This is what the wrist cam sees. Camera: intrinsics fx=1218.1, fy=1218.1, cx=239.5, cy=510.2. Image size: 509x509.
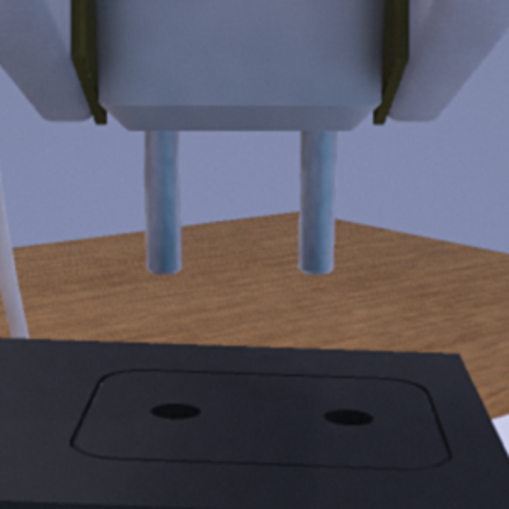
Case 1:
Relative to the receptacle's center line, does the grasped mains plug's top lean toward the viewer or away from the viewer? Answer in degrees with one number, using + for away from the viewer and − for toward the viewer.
0
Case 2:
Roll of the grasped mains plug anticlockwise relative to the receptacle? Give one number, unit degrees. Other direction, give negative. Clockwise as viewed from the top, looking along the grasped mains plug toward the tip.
2
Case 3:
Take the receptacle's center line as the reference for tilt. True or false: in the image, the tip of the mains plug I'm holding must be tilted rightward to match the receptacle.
False
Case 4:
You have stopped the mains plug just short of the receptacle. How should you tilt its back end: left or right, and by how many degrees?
Right, 2°
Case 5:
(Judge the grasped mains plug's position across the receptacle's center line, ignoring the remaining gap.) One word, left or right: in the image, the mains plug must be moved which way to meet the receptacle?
right
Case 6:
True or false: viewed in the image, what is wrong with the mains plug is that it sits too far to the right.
False
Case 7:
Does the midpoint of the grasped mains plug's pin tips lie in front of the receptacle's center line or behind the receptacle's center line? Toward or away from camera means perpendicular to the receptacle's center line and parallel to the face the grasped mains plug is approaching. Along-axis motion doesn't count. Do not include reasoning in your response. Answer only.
behind
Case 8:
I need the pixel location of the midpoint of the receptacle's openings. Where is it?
(262, 414)
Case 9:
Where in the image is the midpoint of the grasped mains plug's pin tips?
(240, 272)
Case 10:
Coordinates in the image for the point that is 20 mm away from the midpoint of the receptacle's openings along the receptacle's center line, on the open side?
(268, 230)
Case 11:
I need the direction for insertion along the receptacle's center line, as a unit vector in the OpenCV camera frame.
[-0.03, 0.92, 0.39]
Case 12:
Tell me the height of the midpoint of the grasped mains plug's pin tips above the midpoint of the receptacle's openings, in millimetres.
10
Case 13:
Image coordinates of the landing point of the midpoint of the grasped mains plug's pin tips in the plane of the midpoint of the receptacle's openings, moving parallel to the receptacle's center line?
(237, 351)
